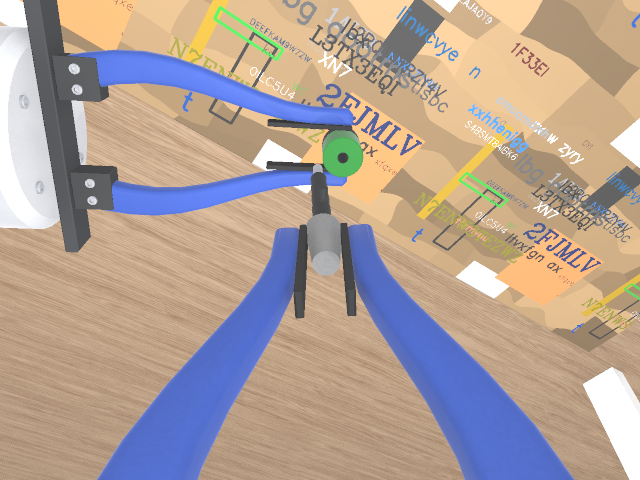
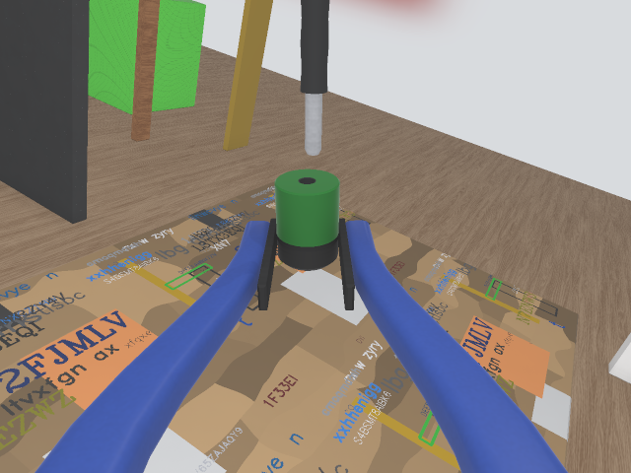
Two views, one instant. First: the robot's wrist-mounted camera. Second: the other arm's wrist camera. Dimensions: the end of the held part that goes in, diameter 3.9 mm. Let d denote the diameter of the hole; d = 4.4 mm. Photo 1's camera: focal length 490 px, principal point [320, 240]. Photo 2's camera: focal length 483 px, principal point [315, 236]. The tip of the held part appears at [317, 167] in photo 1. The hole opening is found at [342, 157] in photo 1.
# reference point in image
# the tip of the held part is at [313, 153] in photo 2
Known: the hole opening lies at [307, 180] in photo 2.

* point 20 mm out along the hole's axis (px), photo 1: [345, 172]
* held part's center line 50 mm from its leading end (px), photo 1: [322, 217]
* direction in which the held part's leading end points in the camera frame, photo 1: [-0.03, -0.44, 0.90]
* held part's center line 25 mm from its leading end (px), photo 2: [314, 39]
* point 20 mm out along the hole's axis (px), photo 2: [306, 105]
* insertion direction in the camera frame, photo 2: [0.00, 0.87, 0.49]
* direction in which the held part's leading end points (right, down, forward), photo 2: [-0.02, 0.89, 0.46]
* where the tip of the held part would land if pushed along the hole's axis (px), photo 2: [313, 197]
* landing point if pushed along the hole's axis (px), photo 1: [317, 159]

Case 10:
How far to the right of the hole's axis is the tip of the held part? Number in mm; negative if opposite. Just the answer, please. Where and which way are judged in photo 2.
1.5

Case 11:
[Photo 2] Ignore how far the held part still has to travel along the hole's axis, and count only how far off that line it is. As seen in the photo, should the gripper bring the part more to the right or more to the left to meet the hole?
It should bring it more to the left.

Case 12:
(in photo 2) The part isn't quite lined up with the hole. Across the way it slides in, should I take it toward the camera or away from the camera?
away

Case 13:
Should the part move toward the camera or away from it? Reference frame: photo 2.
away

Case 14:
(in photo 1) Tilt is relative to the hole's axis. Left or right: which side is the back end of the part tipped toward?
Right

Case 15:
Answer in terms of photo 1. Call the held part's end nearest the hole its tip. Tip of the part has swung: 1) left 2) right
1
